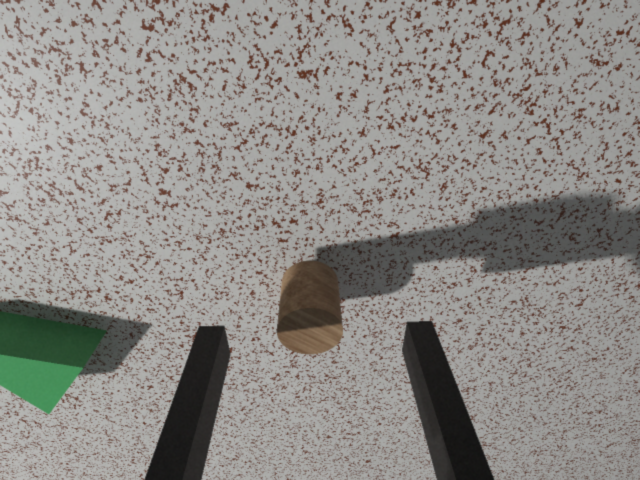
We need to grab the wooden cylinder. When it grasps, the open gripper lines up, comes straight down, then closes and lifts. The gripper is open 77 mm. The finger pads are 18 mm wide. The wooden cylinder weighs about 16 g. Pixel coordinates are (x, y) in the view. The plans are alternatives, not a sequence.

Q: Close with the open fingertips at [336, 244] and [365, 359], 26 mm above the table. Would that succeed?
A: No.

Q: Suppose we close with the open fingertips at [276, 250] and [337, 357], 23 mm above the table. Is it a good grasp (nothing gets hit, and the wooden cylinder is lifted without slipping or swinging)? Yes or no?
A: Yes

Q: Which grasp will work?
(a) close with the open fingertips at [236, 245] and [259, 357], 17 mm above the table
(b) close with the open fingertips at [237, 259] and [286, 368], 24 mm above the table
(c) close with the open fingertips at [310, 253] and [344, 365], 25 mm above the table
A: (c)
